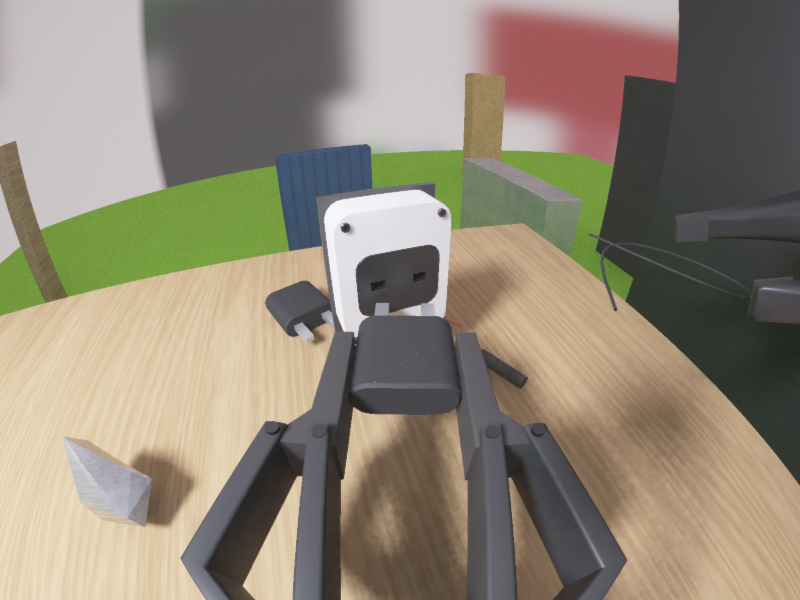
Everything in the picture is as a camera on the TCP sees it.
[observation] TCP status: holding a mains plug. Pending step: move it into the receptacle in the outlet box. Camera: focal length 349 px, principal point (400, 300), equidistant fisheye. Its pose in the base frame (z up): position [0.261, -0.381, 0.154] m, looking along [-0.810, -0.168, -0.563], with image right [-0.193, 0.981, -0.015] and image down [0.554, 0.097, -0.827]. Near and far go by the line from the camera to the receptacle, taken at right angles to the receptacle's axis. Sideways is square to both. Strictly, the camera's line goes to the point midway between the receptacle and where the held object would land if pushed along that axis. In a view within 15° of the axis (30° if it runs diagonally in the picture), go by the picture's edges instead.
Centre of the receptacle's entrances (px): (399, 281)
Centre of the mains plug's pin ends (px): (405, 305)
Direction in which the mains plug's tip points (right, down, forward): [0.01, -0.56, 0.83]
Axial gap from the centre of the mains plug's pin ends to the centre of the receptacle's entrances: 8.1 mm
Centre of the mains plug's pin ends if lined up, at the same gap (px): (406, 289)
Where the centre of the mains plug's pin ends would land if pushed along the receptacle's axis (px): (399, 297)
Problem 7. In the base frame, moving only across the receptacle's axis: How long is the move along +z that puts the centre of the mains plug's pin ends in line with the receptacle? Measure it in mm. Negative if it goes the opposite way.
9.2
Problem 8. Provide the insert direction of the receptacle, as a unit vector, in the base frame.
[-0.84, -0.54, 0.00]
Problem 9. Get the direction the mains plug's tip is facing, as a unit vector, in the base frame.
[-0.98, -0.18, 0.00]
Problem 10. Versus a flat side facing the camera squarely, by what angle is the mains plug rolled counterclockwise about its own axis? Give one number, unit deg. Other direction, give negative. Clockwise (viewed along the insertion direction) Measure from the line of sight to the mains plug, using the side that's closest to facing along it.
-1
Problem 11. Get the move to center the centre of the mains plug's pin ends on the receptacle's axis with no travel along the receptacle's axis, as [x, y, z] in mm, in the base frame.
[-0.3, 0.5, 9.2]
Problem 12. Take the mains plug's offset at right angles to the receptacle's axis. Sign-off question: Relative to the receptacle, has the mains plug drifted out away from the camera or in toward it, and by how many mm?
Out away from the camera, 7.7 mm
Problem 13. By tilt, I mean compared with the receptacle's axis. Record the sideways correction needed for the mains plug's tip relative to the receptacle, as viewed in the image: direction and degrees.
Left, 19°
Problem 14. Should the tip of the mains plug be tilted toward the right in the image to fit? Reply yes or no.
no
